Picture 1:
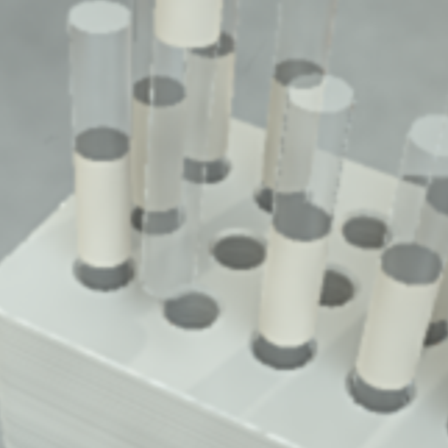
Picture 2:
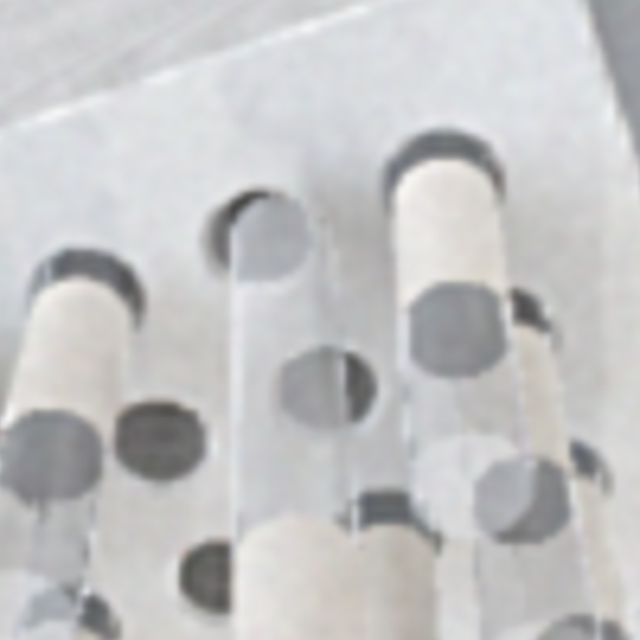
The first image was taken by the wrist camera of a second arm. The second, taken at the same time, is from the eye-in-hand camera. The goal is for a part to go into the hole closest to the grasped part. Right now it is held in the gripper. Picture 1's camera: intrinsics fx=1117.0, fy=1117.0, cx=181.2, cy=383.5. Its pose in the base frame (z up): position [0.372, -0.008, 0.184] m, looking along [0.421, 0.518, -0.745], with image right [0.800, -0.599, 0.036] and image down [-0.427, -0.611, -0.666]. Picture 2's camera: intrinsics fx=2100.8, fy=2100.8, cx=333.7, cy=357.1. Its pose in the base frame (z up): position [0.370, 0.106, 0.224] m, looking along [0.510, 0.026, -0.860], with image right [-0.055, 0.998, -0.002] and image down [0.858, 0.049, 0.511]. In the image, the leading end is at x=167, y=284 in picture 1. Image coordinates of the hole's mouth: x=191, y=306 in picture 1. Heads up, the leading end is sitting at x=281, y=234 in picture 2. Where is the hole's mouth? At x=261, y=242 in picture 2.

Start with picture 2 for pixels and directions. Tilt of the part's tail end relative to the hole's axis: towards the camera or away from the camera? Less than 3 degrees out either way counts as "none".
away
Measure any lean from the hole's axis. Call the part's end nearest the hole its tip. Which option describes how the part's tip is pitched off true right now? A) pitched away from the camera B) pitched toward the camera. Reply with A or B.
B
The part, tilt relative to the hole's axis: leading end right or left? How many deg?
left, 3 degrees
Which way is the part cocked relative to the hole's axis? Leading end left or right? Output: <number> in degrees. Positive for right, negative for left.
-3
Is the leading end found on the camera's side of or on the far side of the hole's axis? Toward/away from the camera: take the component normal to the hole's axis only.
camera's side
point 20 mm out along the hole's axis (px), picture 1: x=196, y=220
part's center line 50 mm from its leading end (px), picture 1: x=188, y=11
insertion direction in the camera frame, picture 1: [-0.04, 0.67, 0.74]
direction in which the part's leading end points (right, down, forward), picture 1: [-0.07, 0.73, 0.68]
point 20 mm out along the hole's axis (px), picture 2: x=254, y=346
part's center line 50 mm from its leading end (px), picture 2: x=299, y=594
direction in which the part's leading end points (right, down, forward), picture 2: [-0.05, -0.58, 0.81]
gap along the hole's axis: 6.2 mm
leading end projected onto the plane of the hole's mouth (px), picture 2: x=283, y=204
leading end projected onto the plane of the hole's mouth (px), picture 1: x=166, y=309
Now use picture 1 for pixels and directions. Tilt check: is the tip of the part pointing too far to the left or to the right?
left
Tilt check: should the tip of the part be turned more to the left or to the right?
right
